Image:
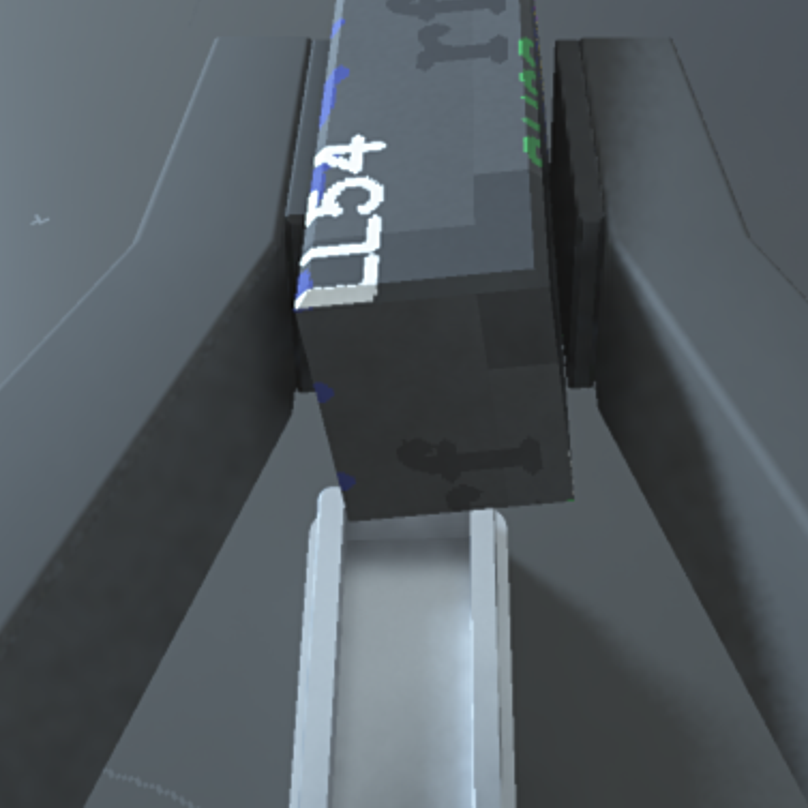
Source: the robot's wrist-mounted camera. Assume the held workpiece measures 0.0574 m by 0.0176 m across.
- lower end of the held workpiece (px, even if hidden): (463, 265)
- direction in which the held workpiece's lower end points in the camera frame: [0.09, 0.82, 0.56]
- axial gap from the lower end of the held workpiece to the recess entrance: 90.8 mm
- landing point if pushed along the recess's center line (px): (457, 681)

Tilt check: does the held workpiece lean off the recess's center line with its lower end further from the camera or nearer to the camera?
nearer

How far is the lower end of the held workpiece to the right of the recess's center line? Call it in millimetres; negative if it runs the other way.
7.4

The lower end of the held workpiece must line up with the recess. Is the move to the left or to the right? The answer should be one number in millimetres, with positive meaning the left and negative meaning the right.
7.4

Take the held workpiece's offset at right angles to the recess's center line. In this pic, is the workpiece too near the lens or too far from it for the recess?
Too far

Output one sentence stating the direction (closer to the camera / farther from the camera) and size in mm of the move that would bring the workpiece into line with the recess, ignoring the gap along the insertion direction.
Move it 3.0 mm closer to the camera.

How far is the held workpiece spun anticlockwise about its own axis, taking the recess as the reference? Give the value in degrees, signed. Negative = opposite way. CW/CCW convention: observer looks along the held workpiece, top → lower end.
0

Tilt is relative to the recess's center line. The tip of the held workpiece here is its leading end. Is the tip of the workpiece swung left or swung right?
It's swung right.

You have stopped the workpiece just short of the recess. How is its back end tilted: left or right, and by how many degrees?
Left, 7°
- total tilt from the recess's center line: 12°
